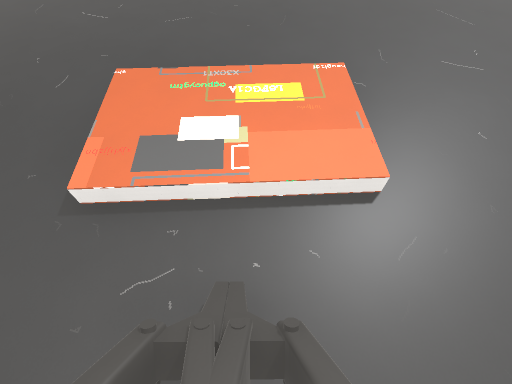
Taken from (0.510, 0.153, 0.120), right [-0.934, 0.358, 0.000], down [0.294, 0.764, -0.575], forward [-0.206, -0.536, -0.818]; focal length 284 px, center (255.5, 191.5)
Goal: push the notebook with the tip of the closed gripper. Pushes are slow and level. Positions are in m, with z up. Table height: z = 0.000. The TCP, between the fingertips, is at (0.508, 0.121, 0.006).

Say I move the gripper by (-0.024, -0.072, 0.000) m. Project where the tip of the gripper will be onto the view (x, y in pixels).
(231, 152)

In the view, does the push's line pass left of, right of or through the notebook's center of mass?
Through it

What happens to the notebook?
It slides along with almost no turn.
